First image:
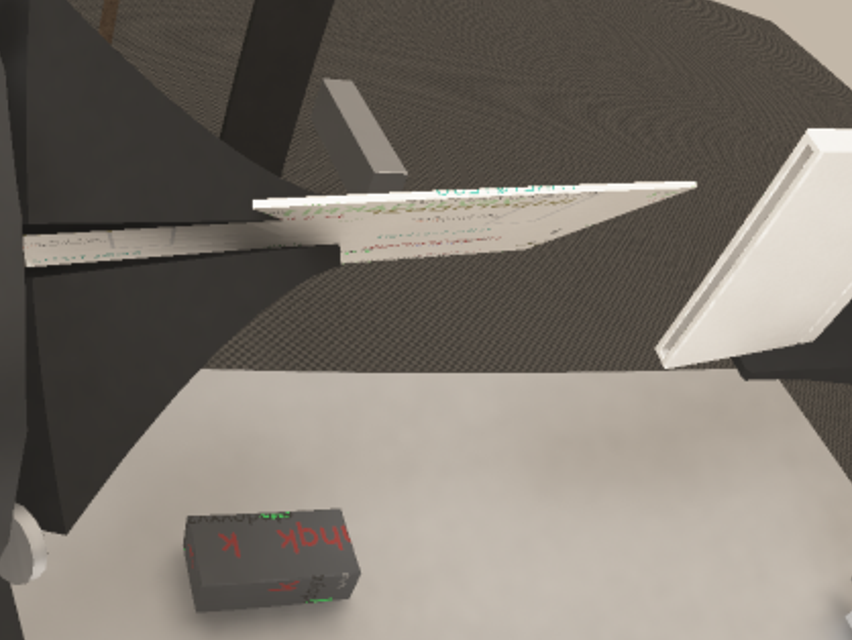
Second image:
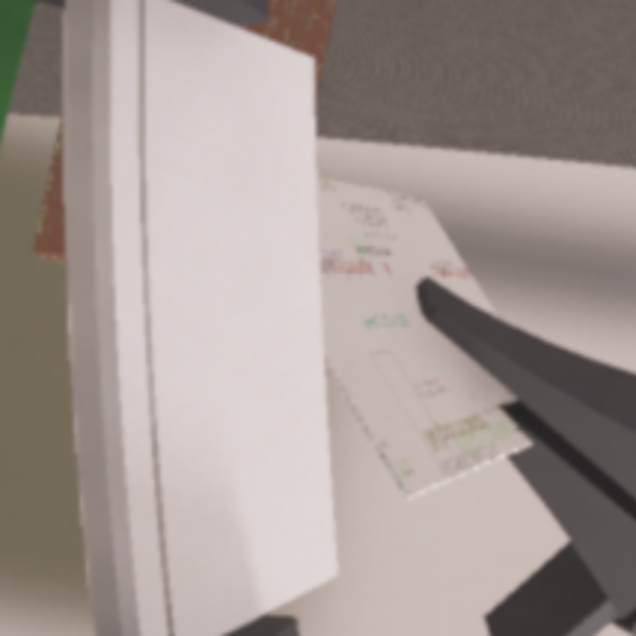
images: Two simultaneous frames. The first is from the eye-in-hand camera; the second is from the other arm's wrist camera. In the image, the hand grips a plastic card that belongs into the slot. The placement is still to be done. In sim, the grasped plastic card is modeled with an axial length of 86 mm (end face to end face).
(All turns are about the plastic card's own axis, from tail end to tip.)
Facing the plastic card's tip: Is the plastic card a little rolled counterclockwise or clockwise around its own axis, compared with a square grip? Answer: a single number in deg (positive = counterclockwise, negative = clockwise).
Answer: -9
